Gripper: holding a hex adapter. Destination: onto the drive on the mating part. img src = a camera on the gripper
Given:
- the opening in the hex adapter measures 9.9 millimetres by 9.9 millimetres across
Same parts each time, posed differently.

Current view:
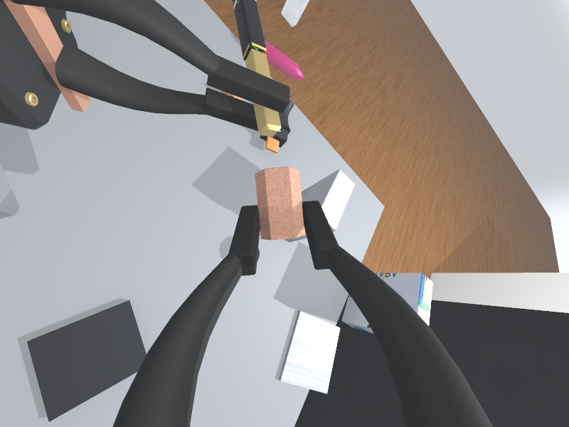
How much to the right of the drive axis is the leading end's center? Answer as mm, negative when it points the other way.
-1
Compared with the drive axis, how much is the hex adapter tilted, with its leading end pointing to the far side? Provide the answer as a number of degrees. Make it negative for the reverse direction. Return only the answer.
-9
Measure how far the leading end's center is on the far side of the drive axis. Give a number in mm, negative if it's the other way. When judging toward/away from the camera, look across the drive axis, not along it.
-2
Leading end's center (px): [277, 171]
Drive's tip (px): [270, 133]
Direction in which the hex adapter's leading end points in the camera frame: [-0.09, -1.00, 0.01]

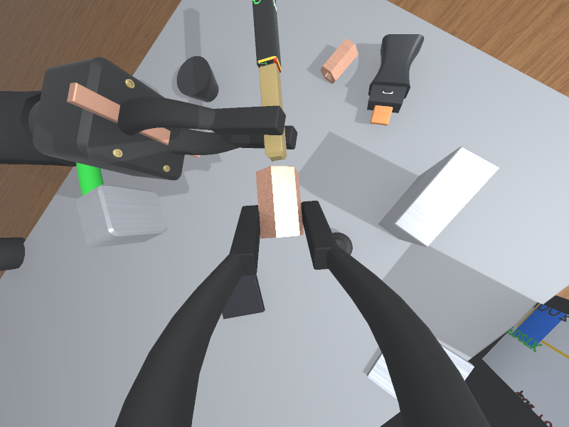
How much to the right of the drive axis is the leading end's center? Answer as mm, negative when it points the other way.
0
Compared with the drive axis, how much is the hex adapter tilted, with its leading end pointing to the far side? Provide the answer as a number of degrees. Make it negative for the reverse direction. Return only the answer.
0
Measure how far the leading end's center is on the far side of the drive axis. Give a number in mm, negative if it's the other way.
0
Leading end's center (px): [277, 171]
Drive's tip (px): [276, 158]
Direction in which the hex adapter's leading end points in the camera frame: [-0.08, -0.99, 0.08]
